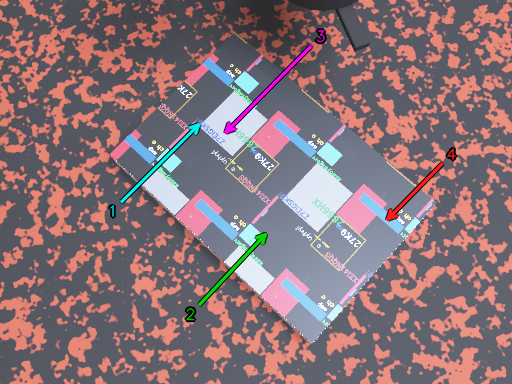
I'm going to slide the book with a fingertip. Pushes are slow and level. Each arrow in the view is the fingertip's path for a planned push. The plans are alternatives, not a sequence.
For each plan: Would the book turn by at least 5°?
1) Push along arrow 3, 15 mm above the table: Yes
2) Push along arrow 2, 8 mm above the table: Yes
